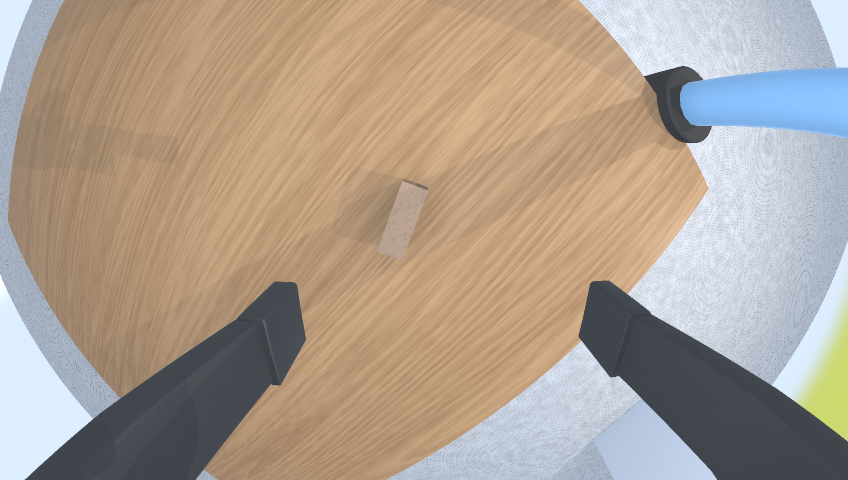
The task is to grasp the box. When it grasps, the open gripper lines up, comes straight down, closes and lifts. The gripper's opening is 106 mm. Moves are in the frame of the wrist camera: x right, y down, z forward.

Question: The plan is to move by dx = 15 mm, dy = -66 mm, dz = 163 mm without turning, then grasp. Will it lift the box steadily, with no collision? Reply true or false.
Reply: false
